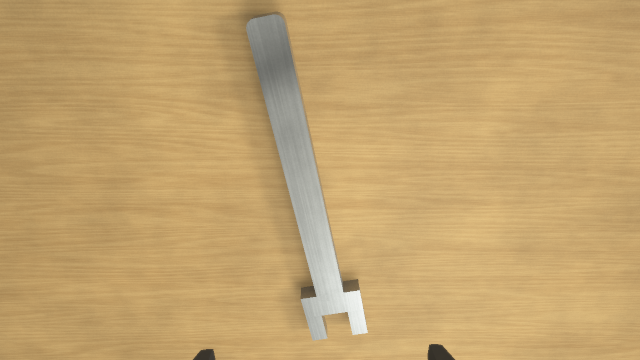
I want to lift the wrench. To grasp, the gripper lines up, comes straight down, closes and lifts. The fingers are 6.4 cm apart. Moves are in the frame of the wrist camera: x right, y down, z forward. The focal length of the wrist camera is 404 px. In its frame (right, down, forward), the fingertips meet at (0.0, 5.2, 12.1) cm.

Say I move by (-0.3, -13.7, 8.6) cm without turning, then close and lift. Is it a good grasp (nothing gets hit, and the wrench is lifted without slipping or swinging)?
No.

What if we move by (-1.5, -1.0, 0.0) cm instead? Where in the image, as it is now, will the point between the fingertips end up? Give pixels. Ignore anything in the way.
(271, 318)

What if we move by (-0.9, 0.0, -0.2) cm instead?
(290, 355)

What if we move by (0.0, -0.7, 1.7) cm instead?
(321, 311)

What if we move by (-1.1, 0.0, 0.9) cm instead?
(288, 339)
